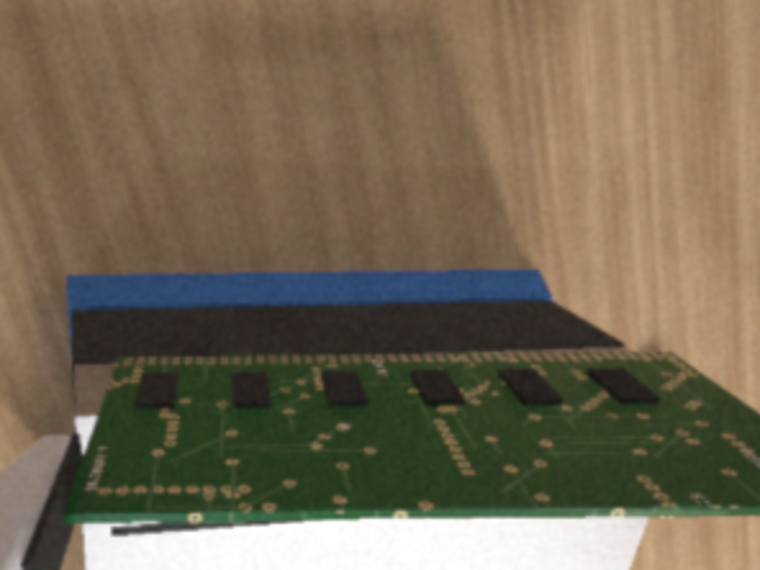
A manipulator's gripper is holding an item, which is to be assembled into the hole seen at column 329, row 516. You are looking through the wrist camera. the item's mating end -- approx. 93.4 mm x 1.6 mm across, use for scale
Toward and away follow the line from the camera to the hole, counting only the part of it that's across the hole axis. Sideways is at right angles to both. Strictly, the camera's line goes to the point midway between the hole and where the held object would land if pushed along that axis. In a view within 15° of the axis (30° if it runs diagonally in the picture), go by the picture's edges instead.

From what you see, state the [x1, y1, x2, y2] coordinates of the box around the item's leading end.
[131, 351, 655, 365]

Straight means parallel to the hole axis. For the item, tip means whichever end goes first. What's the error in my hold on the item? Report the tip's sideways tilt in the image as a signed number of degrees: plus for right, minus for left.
8°

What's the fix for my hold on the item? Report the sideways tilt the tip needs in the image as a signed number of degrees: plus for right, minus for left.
-8°

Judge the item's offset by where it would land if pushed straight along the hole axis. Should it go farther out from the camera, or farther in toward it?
Farther out from the camera, 34.8 mm.

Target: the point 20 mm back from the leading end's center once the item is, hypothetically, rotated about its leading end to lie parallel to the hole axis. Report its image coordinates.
(442, 409)

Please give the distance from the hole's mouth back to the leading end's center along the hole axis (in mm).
17.9 mm

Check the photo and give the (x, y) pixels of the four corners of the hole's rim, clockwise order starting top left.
(119, 526), (520, 498), (518, 506), (120, 535)

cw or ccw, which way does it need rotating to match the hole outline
cw

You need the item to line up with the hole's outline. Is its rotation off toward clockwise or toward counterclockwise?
It's off toward counterclockwise.

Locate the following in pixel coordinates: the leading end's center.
(393, 358)

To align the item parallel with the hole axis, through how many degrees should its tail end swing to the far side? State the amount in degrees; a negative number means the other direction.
7

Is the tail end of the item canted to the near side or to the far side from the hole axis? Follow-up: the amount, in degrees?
Near side, 7°

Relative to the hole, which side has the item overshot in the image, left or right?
Right

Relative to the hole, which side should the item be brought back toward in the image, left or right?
Left

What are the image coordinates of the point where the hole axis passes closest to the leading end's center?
(355, 565)

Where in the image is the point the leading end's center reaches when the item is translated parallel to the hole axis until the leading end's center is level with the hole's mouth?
(359, 322)
